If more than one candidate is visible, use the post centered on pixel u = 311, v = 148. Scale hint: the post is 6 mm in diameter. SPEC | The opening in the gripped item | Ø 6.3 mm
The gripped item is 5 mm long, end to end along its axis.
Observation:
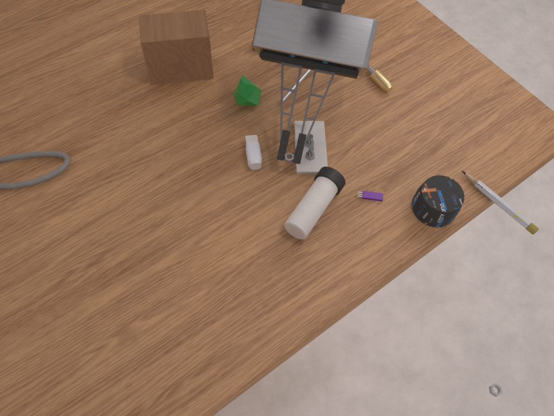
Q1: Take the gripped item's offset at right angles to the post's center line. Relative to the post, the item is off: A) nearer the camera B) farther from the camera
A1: A
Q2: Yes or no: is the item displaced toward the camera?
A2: Yes
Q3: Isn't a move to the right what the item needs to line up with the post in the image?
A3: Yes
